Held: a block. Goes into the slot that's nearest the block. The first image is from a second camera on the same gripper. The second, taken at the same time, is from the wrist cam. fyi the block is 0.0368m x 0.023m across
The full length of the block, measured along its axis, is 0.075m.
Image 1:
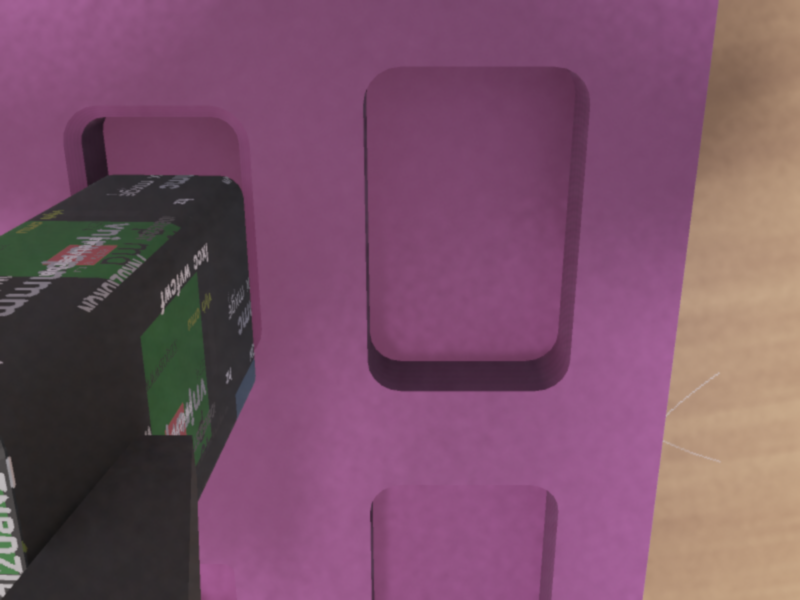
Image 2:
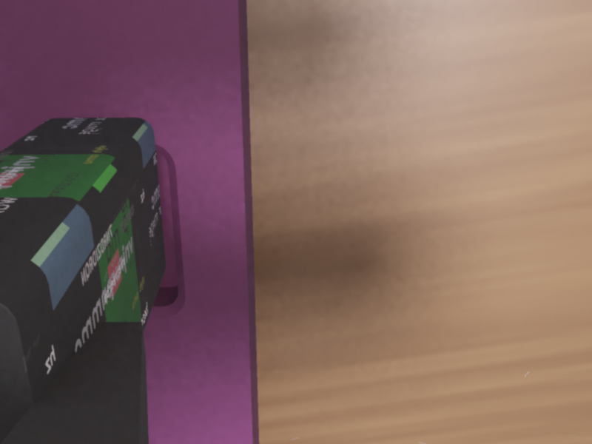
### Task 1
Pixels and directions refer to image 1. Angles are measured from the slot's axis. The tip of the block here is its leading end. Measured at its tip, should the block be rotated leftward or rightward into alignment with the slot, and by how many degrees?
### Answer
Leftward, 2°
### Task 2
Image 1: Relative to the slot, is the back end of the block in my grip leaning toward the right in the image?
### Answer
No
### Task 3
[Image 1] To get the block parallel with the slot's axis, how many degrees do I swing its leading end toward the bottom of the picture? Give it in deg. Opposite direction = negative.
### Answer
-1
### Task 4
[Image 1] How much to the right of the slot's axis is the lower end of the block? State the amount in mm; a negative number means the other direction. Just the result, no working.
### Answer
1.3
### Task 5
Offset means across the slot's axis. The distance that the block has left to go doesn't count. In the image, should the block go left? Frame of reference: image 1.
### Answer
Yes
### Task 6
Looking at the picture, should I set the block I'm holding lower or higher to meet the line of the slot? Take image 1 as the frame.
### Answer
higher
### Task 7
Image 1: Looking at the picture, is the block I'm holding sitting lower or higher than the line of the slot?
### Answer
lower
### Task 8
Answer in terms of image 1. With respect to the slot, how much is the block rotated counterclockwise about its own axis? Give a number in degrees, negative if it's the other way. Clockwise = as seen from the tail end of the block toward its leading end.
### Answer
0
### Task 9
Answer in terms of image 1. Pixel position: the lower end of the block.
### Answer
(178, 289)
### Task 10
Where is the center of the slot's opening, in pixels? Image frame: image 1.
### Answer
(166, 240)
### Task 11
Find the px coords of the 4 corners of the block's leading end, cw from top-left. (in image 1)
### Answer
(92, 174), (242, 175), (257, 394), (120, 391)
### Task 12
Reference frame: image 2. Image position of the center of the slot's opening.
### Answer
(116, 235)
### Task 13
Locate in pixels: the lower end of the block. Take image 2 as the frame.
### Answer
(106, 202)
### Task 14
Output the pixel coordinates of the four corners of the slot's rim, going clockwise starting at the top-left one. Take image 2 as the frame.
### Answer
(49, 151), (164, 151), (177, 310), (73, 310)
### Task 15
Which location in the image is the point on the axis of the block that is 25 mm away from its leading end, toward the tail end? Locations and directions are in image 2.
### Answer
(71, 251)
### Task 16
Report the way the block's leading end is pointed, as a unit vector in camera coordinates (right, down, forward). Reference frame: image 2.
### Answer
[-0.04, -0.38, 0.93]
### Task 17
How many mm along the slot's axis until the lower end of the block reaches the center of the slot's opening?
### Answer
0.9 mm
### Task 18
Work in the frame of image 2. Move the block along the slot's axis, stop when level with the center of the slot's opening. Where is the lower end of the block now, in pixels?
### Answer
(107, 201)
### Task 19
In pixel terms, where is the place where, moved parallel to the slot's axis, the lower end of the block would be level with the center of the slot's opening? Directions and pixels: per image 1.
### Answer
(179, 287)
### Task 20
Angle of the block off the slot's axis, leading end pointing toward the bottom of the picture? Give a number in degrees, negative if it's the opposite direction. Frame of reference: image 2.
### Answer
-1
